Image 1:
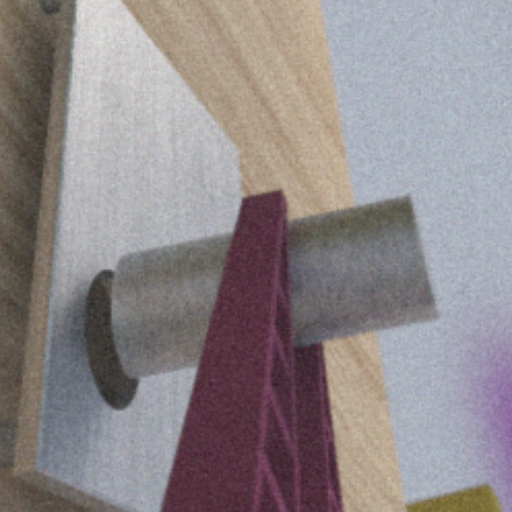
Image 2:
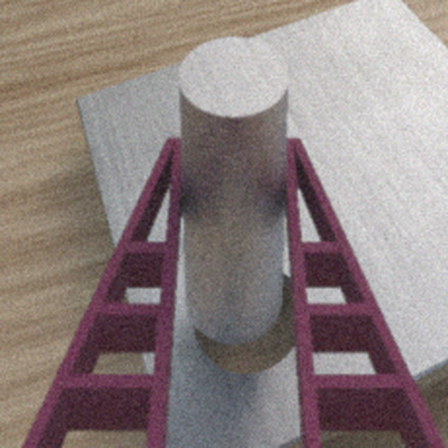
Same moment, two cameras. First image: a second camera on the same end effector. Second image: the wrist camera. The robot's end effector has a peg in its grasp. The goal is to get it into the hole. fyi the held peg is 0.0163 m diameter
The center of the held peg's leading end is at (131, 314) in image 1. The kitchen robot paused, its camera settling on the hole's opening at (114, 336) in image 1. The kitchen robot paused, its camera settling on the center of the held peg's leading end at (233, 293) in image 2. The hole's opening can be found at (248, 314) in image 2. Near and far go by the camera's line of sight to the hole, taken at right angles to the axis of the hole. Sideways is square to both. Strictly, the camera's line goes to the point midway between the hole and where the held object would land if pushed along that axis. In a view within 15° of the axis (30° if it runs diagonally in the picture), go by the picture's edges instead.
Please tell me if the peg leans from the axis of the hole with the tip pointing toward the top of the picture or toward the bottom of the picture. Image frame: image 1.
up

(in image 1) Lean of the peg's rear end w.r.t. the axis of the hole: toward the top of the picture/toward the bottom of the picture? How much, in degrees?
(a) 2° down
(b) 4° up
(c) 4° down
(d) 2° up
c

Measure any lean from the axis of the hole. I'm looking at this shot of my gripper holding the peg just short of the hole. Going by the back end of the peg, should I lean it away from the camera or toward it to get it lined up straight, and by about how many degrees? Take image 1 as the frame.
Toward the camera, 5°

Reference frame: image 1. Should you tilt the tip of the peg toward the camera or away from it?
away

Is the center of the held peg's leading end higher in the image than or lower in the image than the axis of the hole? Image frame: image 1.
higher

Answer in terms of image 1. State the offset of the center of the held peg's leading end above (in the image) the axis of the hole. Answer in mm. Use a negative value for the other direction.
+2
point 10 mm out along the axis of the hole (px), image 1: (175, 318)
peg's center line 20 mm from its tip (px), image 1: (259, 288)
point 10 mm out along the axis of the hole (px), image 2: (242, 270)
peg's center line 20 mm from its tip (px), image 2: (233, 202)
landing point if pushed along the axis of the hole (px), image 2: (236, 308)
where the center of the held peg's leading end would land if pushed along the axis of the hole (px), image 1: (110, 320)

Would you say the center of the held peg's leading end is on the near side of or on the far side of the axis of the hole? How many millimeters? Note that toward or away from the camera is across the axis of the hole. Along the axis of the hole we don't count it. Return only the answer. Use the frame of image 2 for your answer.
1 mm to the far side

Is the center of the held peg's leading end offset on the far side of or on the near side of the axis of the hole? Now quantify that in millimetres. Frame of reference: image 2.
1 mm to the far side
